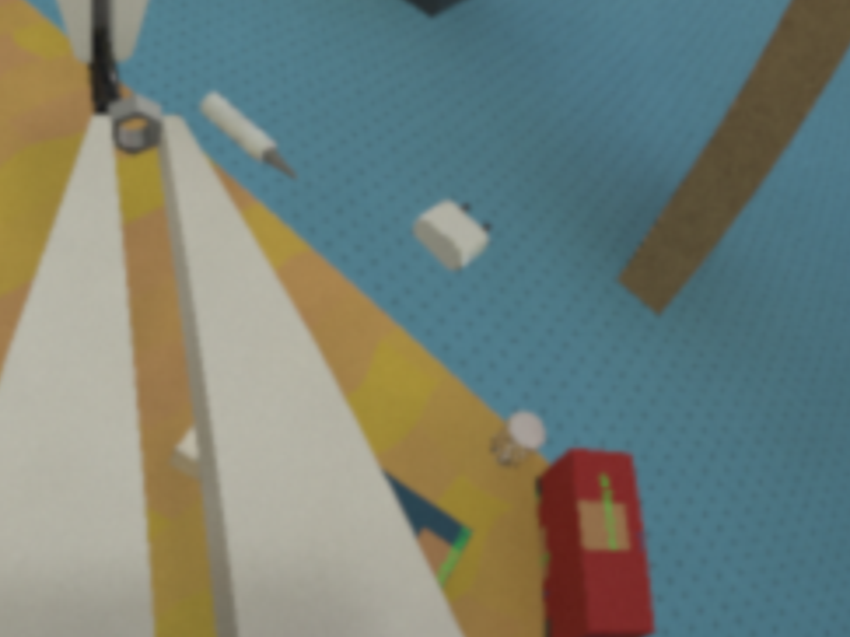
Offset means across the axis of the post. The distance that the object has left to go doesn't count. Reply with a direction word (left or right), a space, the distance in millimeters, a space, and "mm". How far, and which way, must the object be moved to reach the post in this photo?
left 4.5 mm
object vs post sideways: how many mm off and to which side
4.5 mm, right
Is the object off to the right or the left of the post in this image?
The right
